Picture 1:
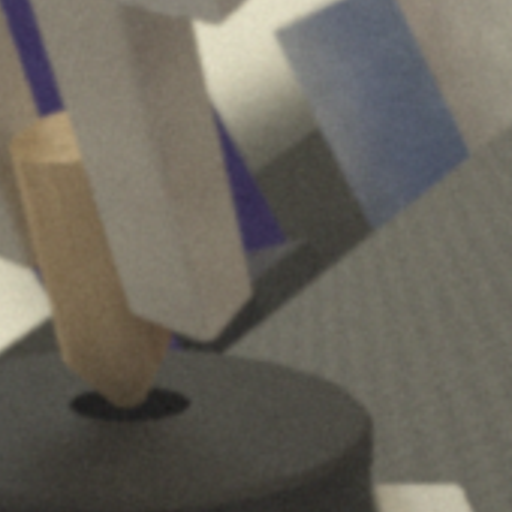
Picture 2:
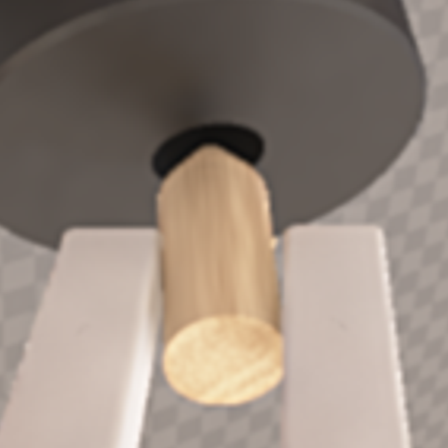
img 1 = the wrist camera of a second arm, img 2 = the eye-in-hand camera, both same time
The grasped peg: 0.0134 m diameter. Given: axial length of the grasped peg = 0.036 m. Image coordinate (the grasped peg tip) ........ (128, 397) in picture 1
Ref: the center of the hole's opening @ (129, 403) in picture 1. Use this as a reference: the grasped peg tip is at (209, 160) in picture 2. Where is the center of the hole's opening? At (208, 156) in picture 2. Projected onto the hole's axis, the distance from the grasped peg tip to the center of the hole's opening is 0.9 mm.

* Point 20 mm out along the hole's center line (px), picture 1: (127, 244)
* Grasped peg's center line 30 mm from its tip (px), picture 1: (81, 181)
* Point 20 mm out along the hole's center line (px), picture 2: (235, 292)
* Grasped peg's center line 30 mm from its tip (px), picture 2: (223, 324)
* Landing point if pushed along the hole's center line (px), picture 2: (208, 155)
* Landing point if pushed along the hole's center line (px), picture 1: (128, 403)

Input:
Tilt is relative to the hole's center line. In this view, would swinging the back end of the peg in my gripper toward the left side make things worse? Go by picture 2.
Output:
Yes

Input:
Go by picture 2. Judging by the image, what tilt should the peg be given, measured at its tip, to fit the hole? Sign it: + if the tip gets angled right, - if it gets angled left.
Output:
-4°

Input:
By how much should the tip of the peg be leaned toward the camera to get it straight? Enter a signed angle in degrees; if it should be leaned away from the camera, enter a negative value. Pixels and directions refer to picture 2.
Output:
21°

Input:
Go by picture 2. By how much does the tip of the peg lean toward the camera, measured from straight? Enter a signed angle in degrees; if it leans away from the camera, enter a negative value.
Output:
-21°
